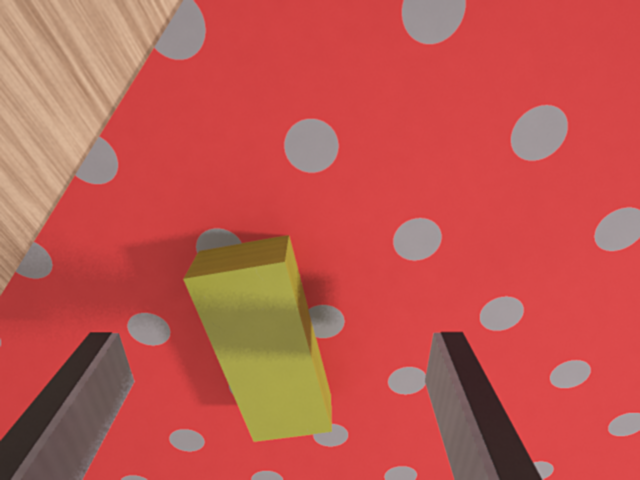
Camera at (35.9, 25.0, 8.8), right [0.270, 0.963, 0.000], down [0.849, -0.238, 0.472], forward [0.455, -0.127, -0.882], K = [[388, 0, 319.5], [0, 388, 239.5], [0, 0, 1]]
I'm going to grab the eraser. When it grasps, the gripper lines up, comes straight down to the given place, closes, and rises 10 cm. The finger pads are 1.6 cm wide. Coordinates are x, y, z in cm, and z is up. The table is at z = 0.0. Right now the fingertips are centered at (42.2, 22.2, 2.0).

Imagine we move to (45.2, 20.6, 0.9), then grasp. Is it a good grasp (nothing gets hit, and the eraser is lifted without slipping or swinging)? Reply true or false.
true

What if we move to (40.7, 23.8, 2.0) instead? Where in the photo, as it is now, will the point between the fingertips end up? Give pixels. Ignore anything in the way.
(327, 294)

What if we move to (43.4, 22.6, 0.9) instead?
(312, 354)

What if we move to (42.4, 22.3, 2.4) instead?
(285, 374)

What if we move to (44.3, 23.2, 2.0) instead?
(343, 407)

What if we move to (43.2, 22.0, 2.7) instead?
(280, 411)
